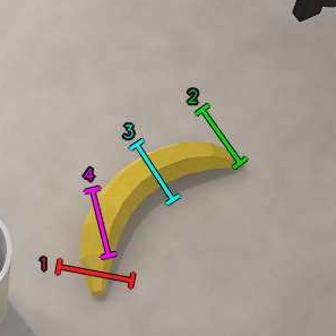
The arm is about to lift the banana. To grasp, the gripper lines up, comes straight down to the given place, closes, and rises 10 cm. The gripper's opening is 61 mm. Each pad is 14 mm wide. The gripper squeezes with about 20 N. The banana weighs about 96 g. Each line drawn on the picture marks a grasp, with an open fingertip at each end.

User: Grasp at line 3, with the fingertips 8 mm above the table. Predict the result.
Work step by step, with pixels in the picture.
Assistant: Open fingertips: (136, 144) and (172, 199)
Way in: clear.
The fingers overlap it by 20 mm from their tips.
Width at the pads: 33 mm
Once gripped, the pads press on it about 5° from head-on.
Weight: about 96 g
Center of mass: (141, 193), 26 mm horizontally from the middle of where it's gripped
The pads can hold that.
Answer: It's held firmly, and lifts cleanly.
